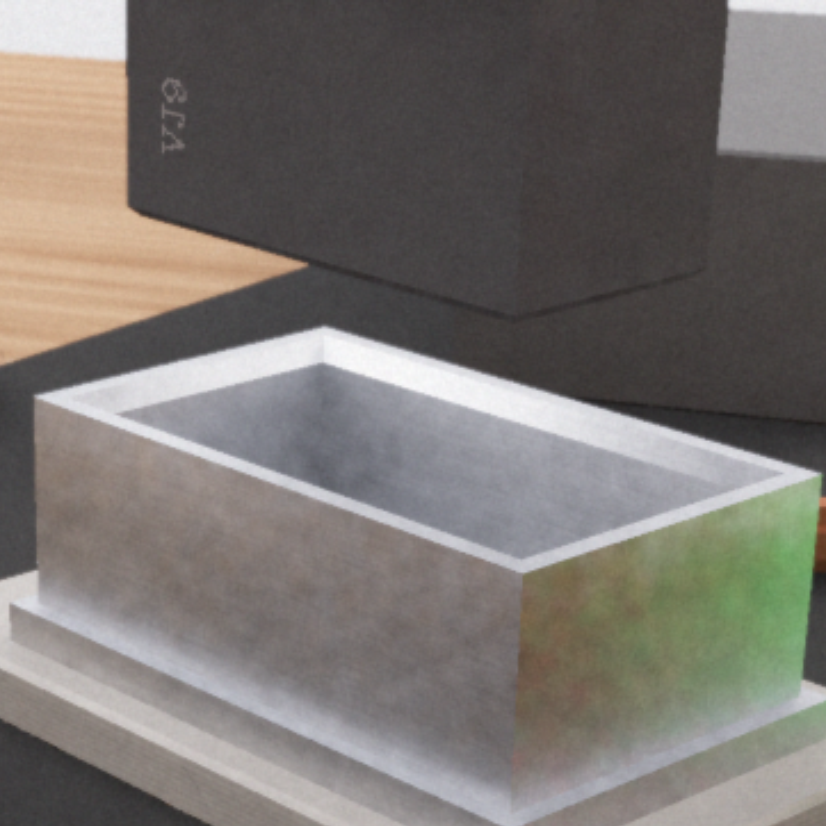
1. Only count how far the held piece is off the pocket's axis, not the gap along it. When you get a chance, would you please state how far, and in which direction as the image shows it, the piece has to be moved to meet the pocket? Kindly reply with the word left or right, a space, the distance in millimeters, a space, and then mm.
right 1.2 mm
